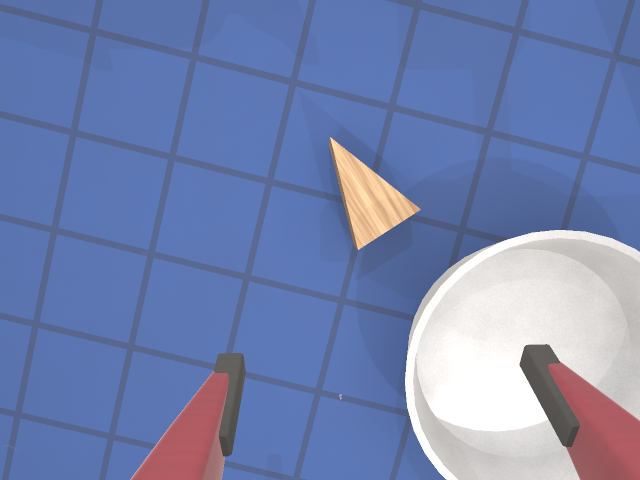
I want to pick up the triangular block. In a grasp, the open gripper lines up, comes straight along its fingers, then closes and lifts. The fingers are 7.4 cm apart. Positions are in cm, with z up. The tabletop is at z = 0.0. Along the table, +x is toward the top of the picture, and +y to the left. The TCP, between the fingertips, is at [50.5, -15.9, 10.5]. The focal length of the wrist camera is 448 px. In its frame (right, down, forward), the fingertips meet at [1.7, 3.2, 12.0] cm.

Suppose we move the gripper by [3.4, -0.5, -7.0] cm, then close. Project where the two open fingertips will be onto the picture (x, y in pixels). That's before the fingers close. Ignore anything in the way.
[284, 221] and [461, 216]

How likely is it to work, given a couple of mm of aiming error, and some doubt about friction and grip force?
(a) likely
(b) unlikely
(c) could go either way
b

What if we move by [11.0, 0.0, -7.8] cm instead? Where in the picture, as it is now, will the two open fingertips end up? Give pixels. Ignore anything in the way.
[271, 42] and [448, 36]
